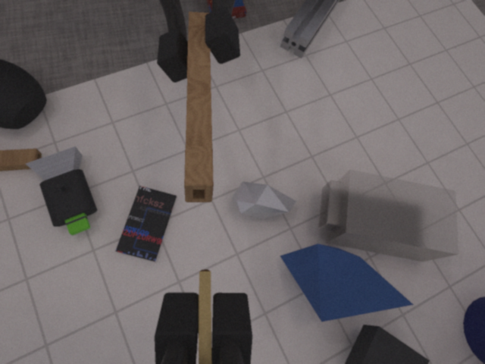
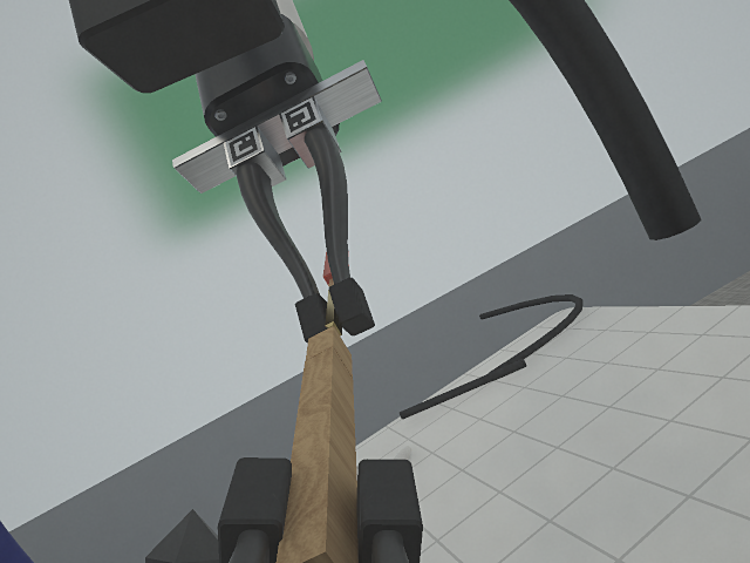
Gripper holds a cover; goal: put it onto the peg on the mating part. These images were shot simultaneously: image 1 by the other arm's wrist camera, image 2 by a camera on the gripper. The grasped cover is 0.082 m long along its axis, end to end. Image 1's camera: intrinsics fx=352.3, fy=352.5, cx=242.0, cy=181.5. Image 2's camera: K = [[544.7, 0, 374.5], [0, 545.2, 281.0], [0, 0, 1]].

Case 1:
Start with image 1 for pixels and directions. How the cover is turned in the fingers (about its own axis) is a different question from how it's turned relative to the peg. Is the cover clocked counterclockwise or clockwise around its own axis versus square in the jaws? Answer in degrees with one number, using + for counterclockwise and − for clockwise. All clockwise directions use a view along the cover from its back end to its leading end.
31

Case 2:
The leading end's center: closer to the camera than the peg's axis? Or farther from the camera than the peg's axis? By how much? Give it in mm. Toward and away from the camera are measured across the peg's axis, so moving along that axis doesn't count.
closer, 4 mm

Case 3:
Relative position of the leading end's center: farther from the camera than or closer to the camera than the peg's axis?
closer

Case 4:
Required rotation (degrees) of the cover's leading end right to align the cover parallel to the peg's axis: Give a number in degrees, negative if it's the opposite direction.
0

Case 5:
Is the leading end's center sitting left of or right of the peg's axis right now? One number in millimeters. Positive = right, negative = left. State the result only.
-2

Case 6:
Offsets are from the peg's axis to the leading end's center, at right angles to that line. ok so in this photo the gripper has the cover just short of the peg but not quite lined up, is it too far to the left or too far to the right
too far to the left
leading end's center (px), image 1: (198, 194)
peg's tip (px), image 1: (204, 271)
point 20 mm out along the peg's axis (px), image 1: (204, 208)
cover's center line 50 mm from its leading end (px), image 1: (199, 78)
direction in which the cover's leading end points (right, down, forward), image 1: [0.06, 0.86, -0.51]
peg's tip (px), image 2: (333, 331)
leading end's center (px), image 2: (330, 347)
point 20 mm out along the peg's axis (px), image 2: (331, 358)
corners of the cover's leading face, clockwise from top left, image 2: (307, 338), (333, 325), (352, 356), (326, 369)
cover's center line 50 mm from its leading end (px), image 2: (325, 453)
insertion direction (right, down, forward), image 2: [-0.05, -0.31, 0.95]
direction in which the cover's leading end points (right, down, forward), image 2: [-0.06, -0.31, 0.95]
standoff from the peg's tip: 23 mm
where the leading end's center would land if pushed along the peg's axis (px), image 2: (332, 318)
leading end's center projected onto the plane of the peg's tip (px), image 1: (198, 267)

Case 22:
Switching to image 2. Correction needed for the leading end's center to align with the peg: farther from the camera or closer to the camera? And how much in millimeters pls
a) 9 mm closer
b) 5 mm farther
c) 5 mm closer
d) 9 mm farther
b

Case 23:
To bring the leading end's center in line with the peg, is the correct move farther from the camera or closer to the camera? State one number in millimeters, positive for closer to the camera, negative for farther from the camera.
-5
